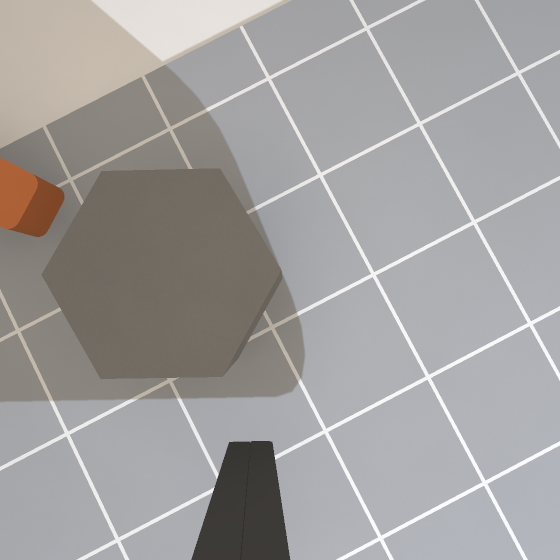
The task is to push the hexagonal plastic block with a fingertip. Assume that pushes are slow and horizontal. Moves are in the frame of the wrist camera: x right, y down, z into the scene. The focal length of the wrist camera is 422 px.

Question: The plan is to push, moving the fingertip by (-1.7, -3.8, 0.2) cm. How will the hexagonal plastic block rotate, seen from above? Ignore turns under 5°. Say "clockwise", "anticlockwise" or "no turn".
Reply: no turn

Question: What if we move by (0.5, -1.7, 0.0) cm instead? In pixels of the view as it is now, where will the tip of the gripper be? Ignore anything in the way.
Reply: (266, 391)

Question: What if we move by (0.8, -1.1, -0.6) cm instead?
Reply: (275, 418)

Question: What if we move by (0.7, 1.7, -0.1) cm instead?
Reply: (273, 502)

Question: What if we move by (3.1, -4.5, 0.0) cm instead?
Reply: (349, 303)

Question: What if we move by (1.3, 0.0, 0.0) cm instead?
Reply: (291, 445)

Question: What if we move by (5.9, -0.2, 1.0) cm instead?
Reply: (426, 429)
